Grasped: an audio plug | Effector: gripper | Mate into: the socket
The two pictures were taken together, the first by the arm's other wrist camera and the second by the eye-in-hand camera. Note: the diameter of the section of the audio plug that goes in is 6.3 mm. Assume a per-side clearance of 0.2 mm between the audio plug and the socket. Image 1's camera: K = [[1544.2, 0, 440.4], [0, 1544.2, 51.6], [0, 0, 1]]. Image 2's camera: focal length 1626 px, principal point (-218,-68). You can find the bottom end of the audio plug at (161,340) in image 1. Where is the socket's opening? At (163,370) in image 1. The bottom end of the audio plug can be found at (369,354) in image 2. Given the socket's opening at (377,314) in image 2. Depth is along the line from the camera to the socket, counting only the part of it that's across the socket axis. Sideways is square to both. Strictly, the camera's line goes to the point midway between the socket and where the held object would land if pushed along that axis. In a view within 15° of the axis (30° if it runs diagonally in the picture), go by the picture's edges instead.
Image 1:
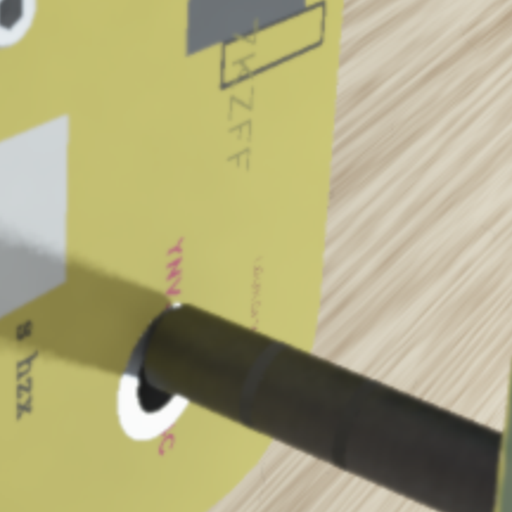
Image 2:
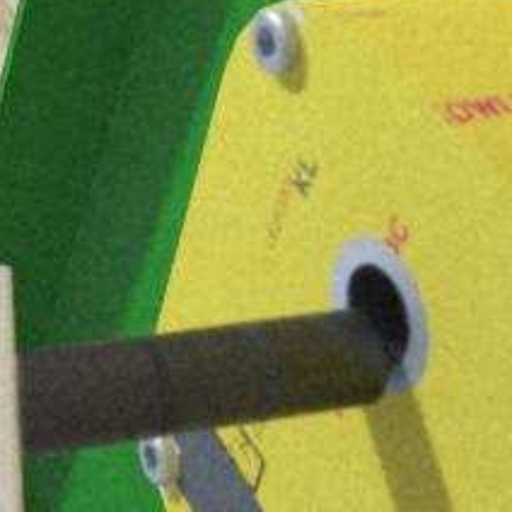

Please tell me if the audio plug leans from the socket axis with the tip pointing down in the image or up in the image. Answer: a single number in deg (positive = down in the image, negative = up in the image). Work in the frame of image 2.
+2
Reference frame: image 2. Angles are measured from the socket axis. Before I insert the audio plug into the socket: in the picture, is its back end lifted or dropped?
Lifted
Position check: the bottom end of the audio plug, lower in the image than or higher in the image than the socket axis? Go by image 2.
lower
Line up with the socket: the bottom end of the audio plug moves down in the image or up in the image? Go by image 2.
up
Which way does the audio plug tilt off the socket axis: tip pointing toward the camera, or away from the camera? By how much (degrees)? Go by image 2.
2 degrees away
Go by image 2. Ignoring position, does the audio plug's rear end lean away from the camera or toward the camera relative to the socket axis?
toward
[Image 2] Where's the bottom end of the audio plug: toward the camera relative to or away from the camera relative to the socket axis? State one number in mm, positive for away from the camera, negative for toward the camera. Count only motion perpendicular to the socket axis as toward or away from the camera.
+1.8
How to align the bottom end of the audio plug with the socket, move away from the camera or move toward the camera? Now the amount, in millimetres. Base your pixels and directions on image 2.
1.8 mm toward
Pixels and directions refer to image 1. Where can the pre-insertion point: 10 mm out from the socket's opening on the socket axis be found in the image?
(277,415)
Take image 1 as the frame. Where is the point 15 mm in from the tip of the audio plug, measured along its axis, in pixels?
(338,415)
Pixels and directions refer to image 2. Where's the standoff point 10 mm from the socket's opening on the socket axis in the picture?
(244,337)
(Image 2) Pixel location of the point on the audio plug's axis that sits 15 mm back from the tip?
(169,383)
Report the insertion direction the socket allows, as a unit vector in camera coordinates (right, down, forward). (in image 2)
[0.96, -0.09, 0.27]
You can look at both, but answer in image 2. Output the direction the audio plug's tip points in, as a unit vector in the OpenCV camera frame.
[0.96, -0.05, 0.29]
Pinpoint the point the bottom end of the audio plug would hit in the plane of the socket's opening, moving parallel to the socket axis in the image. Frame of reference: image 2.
(372,354)
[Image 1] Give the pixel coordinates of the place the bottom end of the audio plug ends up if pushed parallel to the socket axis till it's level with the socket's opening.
(159,339)
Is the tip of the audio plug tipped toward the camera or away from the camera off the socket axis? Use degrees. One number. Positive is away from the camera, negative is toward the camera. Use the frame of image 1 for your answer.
-2
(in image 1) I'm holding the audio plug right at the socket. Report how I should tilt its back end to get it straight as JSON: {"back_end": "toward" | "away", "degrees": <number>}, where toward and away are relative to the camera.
{"back_end": "toward", "degrees": 2}
